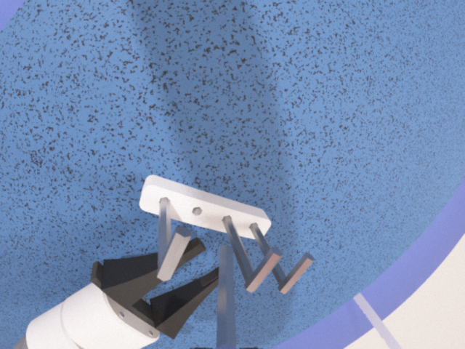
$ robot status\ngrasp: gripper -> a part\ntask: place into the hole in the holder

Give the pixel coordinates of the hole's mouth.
(197, 211)
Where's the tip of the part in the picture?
(226, 249)
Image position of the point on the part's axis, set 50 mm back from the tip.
(226, 328)
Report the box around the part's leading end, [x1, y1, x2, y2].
[220, 244, 231, 254]
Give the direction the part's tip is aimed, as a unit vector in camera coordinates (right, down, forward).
[0.00, -0.32, 0.95]
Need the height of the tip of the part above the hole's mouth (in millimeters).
54.5 mm
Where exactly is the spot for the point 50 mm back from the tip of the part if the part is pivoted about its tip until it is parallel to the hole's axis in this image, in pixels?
(255, 331)
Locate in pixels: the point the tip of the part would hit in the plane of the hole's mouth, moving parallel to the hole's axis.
(209, 198)
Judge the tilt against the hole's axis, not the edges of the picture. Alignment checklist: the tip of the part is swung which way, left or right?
right
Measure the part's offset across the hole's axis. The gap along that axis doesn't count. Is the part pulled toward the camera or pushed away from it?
pulled
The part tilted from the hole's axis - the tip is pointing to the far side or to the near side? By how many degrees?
far side, 8°
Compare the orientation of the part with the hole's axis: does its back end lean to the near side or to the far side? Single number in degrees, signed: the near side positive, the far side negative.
8
